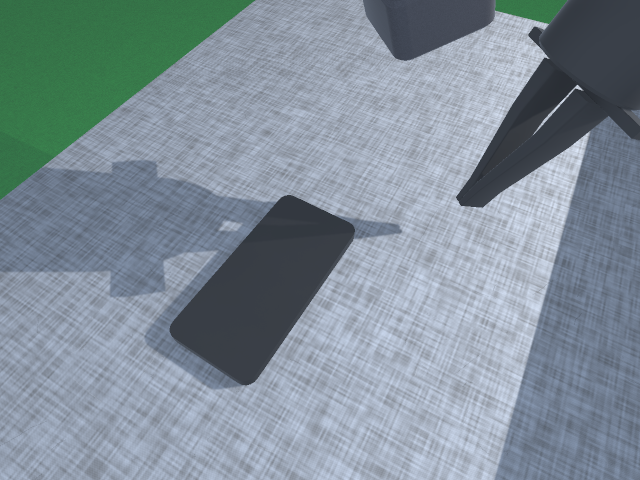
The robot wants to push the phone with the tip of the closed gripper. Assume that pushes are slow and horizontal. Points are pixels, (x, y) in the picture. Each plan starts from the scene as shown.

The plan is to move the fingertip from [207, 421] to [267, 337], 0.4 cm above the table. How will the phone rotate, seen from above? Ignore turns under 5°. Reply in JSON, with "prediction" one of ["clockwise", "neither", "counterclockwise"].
{"prediction": "counterclockwise"}

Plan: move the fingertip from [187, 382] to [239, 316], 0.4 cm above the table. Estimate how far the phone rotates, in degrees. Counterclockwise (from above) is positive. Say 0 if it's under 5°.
0

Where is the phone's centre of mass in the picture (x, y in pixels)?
[269, 277]

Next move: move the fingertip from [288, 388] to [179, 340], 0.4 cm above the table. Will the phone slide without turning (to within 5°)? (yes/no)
no

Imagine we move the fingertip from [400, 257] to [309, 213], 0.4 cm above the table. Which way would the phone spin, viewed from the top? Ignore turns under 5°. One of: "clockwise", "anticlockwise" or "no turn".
anticlockwise

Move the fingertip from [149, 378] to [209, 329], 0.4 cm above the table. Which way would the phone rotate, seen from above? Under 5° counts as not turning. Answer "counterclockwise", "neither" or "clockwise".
neither

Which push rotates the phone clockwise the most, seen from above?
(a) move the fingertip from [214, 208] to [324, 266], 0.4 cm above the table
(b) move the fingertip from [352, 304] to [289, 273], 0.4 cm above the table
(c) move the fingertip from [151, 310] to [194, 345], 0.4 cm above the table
(a)
